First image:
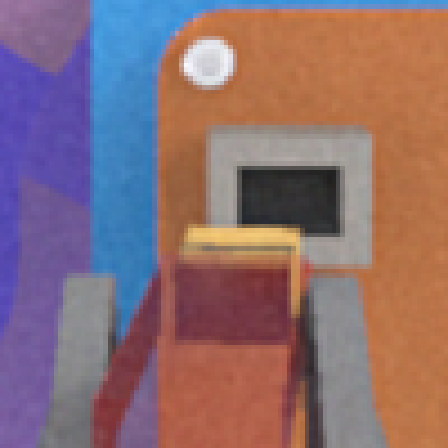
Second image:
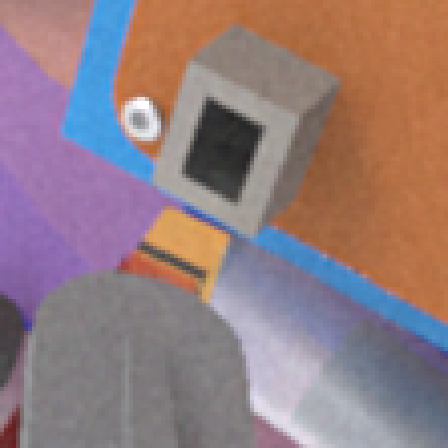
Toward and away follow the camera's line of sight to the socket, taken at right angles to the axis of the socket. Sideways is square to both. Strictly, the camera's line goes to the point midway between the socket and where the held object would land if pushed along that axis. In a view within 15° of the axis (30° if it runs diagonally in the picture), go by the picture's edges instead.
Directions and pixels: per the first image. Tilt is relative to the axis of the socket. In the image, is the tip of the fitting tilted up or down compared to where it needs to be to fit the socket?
up
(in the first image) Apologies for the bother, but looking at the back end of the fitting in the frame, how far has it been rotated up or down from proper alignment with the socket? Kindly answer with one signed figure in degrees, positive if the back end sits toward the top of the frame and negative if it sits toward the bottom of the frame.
-7°
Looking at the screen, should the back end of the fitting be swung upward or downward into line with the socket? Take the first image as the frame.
upward
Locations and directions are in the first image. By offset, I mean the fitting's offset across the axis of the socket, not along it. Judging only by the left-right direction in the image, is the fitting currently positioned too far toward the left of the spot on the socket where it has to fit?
Yes
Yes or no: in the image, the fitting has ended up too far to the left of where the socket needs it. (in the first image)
Yes
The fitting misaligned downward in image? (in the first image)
Yes
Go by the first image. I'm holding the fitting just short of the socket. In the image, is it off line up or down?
down
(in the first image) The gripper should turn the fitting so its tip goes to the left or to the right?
So the tip goes to the left.
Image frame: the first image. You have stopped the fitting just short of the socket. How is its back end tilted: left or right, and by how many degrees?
Left, 7°
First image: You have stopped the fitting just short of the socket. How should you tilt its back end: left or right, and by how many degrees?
Right, 7°
